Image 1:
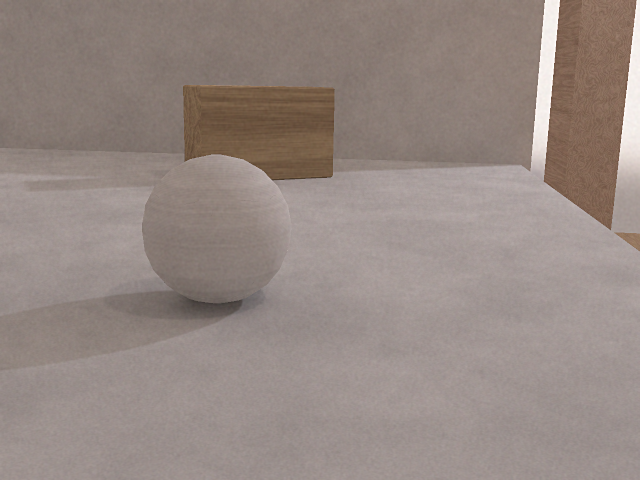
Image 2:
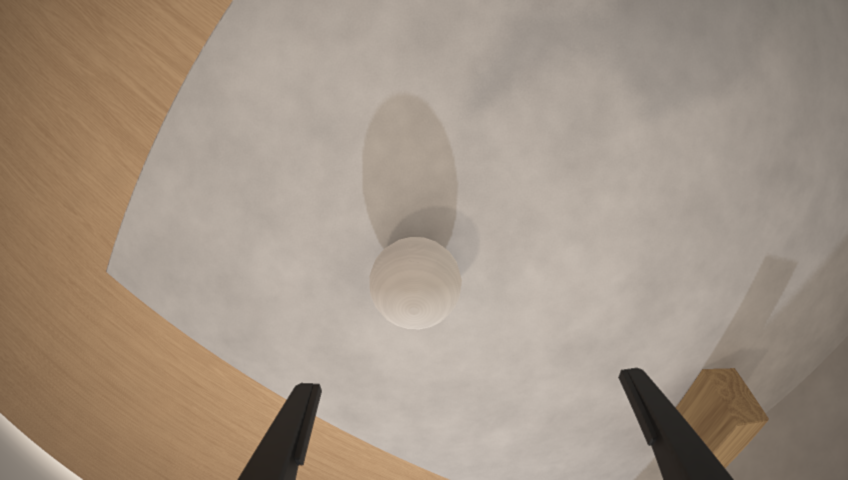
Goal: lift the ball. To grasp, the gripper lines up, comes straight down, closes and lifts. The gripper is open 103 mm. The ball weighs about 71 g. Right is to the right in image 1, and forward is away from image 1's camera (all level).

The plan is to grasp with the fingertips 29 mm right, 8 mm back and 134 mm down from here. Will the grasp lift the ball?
No
